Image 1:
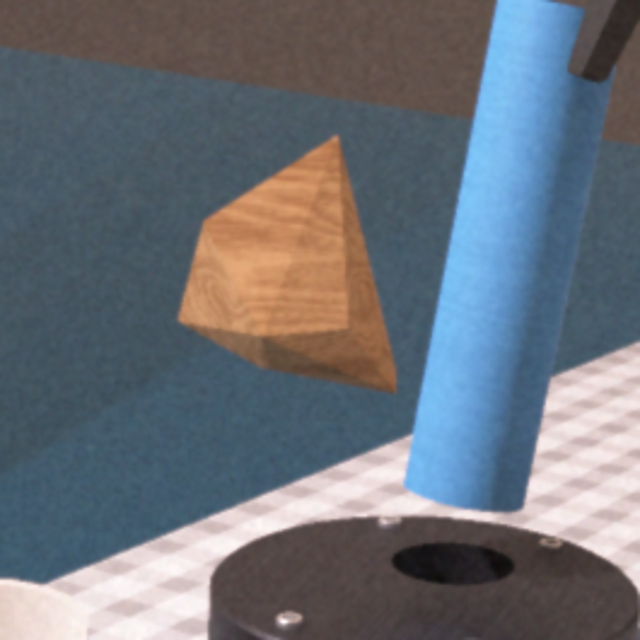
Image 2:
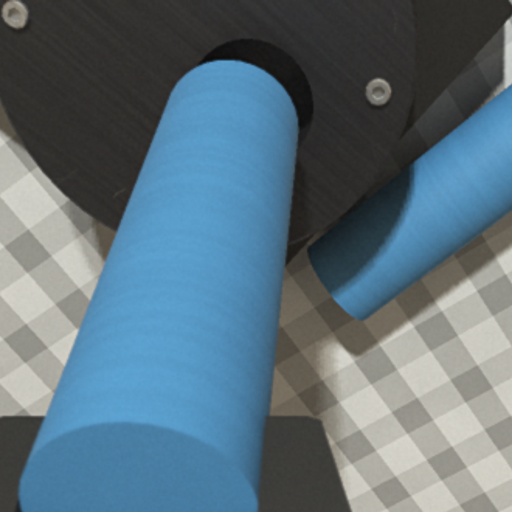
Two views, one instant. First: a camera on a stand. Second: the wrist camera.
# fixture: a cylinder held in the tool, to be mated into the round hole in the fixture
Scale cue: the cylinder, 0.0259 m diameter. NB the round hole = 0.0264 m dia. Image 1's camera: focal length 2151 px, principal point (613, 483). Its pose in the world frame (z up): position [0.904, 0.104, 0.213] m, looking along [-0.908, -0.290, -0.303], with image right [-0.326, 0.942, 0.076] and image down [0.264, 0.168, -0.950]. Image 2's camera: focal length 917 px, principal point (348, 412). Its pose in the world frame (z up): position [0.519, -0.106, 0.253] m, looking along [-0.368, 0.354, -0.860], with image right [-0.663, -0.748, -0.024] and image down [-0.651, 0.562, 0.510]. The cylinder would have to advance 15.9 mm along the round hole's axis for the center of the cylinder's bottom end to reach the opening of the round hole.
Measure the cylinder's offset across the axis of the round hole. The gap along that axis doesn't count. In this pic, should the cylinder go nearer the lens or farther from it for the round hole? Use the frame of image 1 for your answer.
Farther
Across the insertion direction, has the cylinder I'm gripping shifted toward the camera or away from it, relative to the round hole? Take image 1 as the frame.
It has shifted toward the camera.
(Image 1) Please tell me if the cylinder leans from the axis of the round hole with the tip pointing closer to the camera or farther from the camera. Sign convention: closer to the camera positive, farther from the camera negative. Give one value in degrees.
5
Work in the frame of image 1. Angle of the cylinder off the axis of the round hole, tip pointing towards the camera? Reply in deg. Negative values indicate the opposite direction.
5
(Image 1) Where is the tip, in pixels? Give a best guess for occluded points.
(463, 494)
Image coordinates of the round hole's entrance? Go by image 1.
(453, 563)
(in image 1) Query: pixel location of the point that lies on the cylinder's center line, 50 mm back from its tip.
(510, 262)
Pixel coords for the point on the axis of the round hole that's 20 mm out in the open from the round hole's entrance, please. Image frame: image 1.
(458, 474)
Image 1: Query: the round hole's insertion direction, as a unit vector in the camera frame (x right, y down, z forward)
[-0.08, 0.95, 0.30]
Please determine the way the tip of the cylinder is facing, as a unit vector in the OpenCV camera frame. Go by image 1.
[-0.21, 0.96, 0.20]
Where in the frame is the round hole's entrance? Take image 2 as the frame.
(250, 105)
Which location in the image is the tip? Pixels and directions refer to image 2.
(232, 127)
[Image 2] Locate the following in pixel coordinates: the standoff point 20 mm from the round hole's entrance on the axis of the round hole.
(238, 129)
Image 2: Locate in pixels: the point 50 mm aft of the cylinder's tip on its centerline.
(200, 260)
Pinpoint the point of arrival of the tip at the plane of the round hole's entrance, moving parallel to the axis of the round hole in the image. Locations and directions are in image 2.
(242, 108)
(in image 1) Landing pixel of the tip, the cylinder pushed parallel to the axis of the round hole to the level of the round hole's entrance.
(459, 565)
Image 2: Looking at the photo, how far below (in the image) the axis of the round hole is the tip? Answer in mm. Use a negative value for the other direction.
0.6
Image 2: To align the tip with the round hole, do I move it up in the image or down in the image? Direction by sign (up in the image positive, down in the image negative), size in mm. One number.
0.6
